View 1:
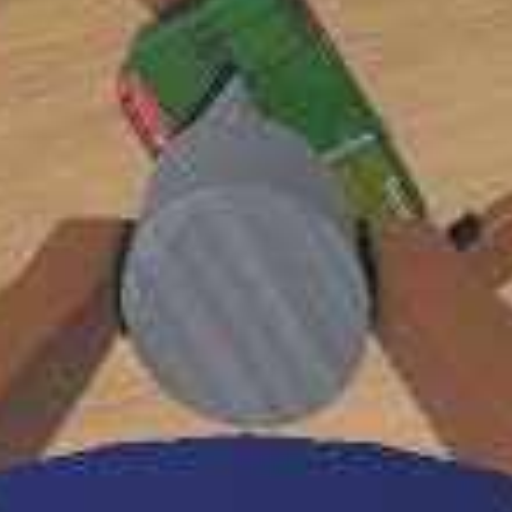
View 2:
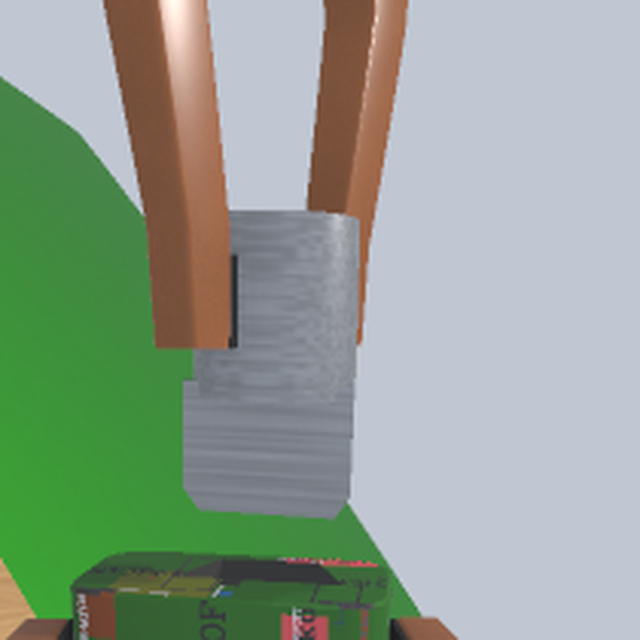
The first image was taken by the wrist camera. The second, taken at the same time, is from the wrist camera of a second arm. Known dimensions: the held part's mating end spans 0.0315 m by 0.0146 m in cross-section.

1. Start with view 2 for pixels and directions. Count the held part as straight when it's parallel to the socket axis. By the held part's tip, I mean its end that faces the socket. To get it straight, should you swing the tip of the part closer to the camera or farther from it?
closer

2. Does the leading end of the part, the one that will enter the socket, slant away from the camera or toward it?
away

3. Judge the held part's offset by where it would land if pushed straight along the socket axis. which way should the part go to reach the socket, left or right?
left

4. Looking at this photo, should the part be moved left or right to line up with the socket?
It should be moved left.

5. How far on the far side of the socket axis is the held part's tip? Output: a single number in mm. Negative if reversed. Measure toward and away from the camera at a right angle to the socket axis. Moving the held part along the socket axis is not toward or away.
-2

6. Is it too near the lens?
Yes

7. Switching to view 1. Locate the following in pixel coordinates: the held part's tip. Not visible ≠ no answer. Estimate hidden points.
(246, 176)

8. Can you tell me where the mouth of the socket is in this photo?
(242, 166)

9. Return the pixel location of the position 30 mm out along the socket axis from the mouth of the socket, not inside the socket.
(238, 230)

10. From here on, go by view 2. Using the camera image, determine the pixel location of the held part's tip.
(271, 507)

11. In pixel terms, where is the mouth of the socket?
(263, 570)

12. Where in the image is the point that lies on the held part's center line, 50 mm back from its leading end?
(276, 247)

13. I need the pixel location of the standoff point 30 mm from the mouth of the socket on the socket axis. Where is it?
(264, 420)

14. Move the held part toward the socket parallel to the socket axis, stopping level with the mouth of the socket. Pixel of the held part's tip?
(270, 573)

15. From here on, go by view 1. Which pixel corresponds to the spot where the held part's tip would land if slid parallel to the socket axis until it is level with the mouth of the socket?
(248, 151)

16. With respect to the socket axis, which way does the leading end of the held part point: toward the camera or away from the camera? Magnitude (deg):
away, 2°

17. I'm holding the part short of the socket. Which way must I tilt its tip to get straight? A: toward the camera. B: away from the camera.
A

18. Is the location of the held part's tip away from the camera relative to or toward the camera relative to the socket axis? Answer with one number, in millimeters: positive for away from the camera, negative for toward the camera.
-3

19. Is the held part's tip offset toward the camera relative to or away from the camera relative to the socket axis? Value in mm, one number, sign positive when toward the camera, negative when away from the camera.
3
